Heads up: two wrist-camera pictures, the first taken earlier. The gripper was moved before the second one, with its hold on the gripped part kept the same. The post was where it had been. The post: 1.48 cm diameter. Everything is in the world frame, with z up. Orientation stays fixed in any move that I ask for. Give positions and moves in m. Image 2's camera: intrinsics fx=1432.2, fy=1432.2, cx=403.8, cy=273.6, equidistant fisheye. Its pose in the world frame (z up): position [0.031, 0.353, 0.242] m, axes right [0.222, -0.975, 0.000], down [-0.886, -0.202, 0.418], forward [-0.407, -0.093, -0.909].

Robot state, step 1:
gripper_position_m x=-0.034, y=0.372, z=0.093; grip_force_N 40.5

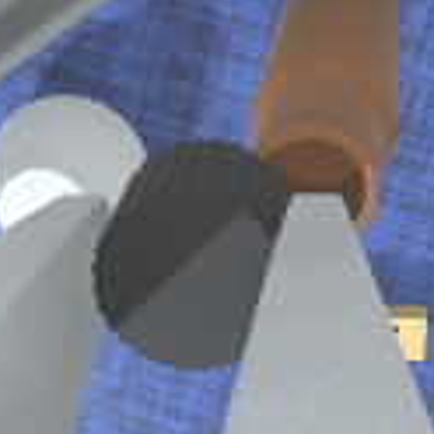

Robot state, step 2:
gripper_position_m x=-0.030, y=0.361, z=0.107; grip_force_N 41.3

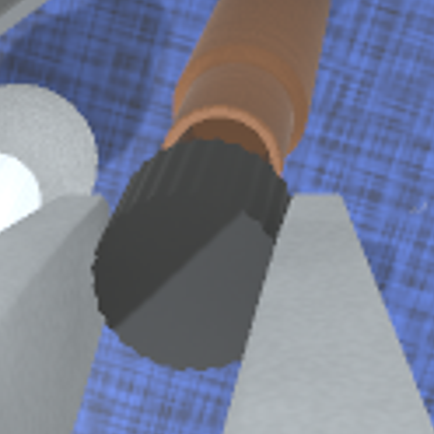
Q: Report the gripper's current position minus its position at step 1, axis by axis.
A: x=0.004, y=-0.011, z=0.014

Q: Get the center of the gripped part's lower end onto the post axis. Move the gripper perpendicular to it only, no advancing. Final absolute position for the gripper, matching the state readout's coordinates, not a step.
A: x=-0.031, y=0.362, z=0.107
